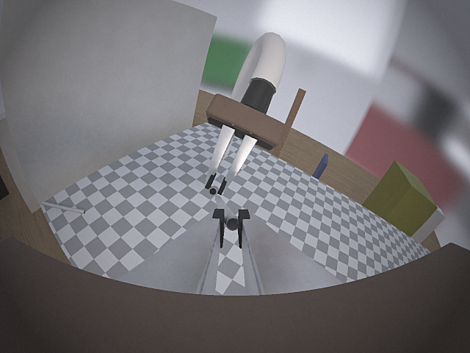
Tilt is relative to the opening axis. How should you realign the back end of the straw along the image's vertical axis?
Tilt it up

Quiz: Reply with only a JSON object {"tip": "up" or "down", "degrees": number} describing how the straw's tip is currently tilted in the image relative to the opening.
{"tip": "up", "degrees": 3}

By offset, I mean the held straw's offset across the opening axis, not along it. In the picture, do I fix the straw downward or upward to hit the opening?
Fix it upward in the picture.

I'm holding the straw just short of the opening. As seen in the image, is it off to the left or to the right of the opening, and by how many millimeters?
To the right, 8.6 mm

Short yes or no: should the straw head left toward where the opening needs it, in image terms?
Yes

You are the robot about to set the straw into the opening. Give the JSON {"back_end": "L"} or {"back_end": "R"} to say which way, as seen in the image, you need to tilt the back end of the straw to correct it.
{"back_end": "L"}

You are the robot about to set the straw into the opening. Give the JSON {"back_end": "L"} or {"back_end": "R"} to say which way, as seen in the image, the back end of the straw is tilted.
{"back_end": "R"}

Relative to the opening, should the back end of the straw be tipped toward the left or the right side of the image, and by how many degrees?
Toward the left side, 5 degrees
